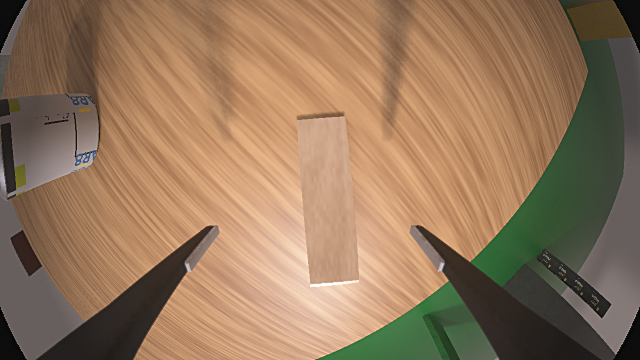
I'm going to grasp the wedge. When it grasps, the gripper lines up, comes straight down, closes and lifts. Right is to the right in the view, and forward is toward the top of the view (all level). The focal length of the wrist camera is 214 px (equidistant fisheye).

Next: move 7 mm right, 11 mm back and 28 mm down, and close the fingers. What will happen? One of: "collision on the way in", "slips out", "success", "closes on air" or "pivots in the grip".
success

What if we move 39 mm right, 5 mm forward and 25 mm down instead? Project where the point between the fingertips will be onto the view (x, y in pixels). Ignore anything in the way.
(384, 200)

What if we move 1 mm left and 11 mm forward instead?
(311, 210)

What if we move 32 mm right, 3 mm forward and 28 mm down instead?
(369, 201)

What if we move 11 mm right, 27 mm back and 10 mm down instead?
(335, 265)
